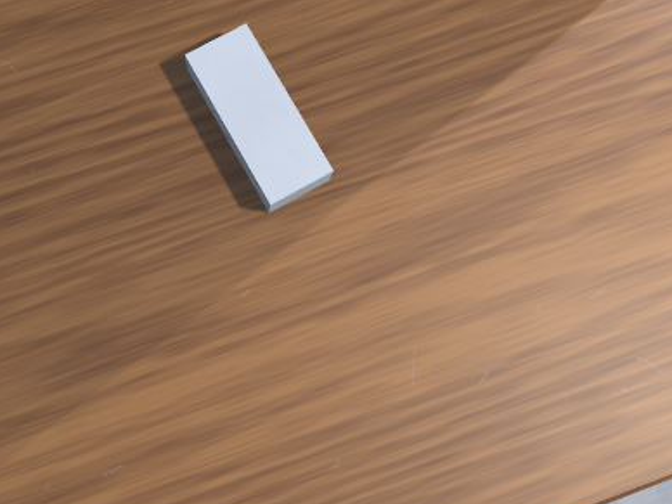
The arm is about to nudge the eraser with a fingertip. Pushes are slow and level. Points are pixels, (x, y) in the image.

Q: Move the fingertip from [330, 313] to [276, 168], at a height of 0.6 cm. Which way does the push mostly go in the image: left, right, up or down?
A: up

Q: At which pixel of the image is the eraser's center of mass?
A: [257, 118]

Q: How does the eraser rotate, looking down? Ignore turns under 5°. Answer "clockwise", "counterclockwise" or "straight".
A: straight
